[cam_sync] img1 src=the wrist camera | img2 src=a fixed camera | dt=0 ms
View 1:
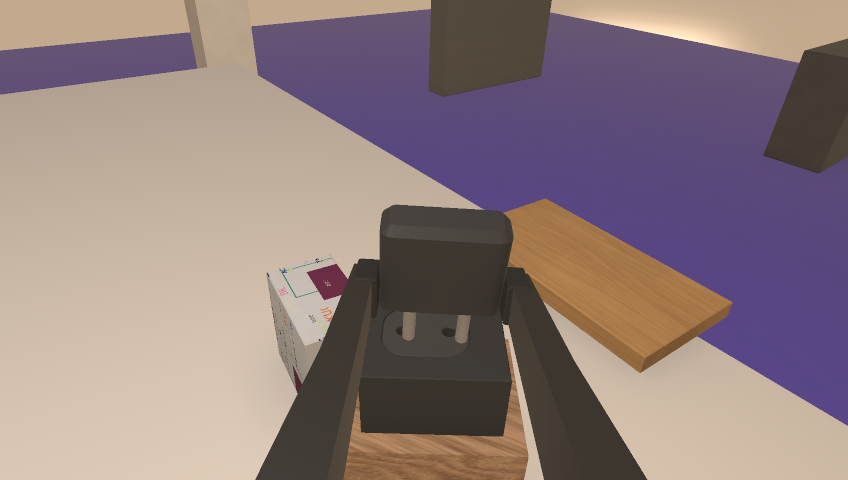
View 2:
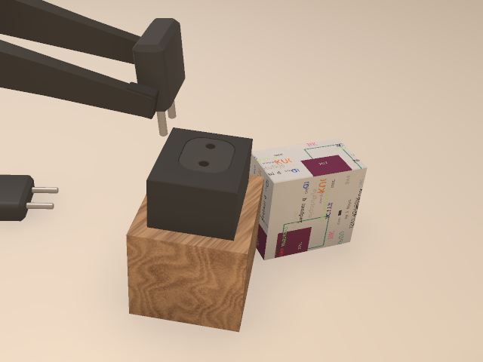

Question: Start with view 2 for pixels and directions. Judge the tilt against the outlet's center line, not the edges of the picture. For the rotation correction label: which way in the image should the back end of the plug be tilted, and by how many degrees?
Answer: Right, 7°

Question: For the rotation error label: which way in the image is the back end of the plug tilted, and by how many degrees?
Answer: Left, 7°

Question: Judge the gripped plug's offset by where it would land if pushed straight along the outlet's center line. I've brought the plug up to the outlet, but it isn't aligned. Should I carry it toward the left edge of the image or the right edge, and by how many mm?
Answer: The right edge, 22 mm

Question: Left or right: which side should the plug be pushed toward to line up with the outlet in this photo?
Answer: right

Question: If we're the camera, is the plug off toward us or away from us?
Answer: away from us
